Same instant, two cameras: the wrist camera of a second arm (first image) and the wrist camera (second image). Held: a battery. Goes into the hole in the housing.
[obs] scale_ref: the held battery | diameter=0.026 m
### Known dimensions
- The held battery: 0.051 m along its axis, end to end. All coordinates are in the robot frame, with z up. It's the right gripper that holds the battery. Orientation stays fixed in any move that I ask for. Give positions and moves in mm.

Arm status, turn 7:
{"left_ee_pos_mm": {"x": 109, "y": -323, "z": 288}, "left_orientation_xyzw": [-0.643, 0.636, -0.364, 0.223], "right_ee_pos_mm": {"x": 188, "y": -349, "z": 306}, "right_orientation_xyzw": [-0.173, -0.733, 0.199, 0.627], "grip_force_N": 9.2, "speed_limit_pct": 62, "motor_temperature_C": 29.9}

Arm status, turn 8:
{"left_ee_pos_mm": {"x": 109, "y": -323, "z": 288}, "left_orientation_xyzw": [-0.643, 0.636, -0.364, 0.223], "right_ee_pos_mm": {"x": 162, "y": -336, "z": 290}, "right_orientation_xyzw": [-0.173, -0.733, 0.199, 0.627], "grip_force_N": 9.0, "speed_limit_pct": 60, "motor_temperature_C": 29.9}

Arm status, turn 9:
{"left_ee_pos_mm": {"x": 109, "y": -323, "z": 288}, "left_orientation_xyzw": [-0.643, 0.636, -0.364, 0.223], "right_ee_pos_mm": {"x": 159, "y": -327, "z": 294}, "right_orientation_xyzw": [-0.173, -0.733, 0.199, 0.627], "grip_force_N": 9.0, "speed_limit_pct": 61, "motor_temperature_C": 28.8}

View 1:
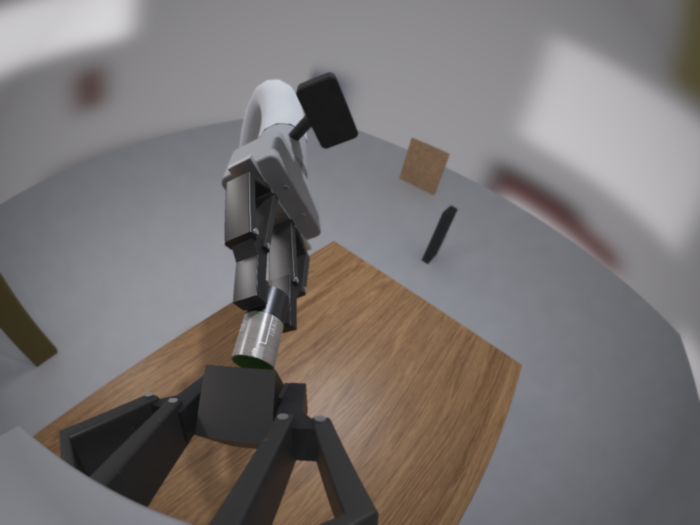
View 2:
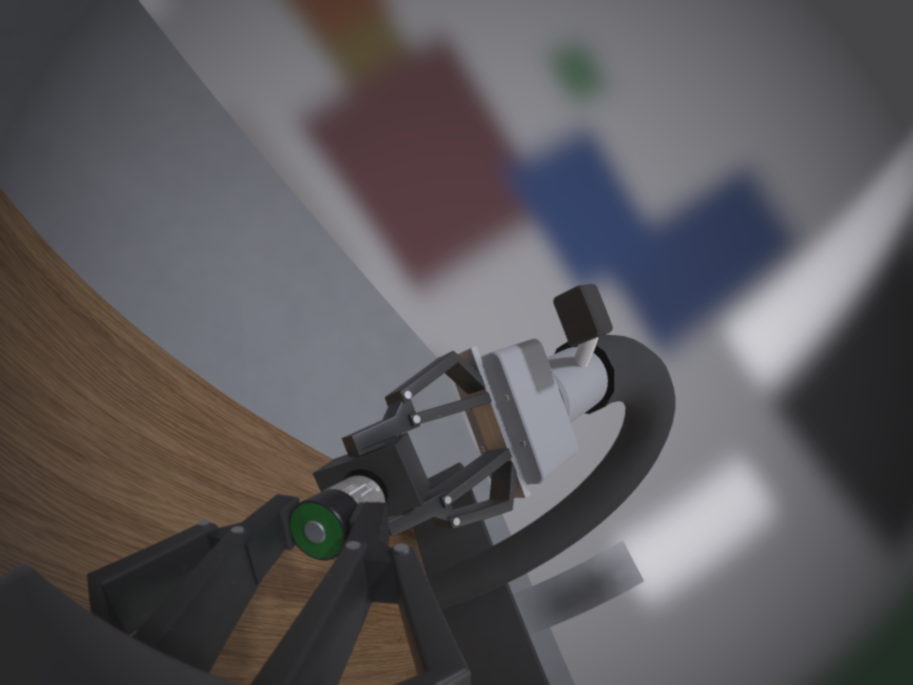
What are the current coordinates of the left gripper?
{"x": 109, "y": -323, "z": 288}
